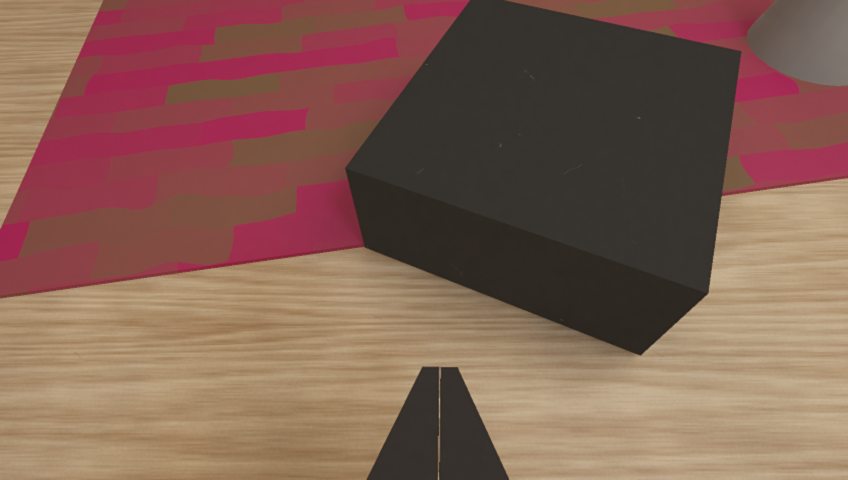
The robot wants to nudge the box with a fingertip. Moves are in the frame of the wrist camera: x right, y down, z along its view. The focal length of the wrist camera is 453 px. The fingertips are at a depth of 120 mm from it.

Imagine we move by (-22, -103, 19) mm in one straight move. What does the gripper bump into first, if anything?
Nothing

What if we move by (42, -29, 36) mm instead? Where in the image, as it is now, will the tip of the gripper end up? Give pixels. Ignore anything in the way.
(557, 272)

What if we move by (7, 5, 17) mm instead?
(460, 386)
